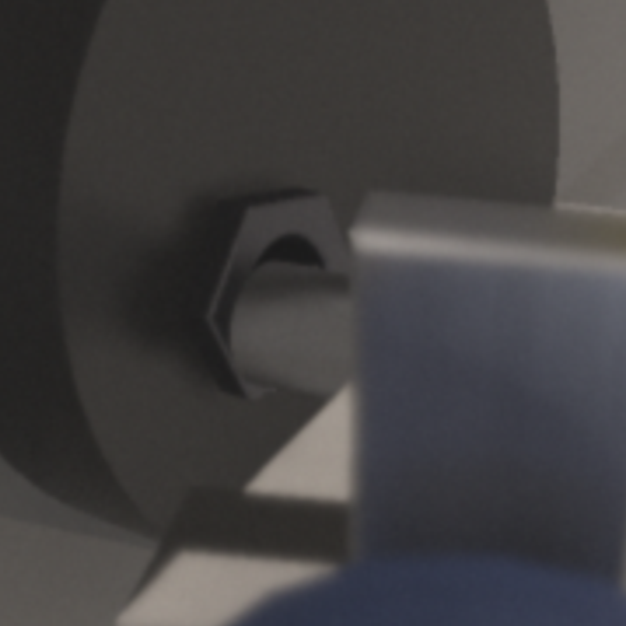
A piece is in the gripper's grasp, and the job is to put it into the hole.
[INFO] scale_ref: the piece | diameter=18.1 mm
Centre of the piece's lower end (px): [267, 323]
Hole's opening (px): [289, 296]
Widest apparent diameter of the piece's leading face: 126 px
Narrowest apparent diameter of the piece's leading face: 69 px
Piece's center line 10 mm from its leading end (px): [328, 335]
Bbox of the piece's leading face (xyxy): [230, 261, 301, 385]
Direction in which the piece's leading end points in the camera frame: [-0.92, -0.19, 0.33]
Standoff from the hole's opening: 3 mm
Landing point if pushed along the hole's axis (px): [250, 319]
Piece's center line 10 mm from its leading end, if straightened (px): [322, 339]
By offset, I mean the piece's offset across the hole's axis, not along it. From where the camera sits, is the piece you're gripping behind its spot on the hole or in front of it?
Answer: In front
